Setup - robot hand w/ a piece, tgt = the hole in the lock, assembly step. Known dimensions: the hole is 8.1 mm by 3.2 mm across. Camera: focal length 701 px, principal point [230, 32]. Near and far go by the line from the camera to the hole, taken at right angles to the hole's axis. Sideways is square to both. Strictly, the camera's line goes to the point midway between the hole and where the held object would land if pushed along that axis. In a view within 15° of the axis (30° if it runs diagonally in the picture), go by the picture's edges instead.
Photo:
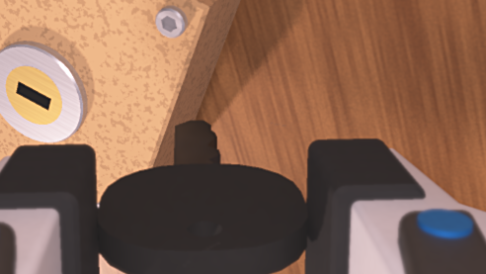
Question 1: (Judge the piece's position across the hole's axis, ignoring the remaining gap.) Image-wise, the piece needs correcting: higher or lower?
Higher

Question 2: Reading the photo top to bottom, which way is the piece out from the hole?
Toward the bottom

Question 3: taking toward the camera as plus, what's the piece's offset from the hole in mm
+31.2 mm

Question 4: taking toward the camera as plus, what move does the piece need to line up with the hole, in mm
-31.2 mm

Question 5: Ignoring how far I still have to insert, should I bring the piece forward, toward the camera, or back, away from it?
I should bring it back.

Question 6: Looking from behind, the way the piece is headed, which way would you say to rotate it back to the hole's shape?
Clockwise.

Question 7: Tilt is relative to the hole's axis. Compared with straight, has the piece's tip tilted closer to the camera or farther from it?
Farther from the camera.
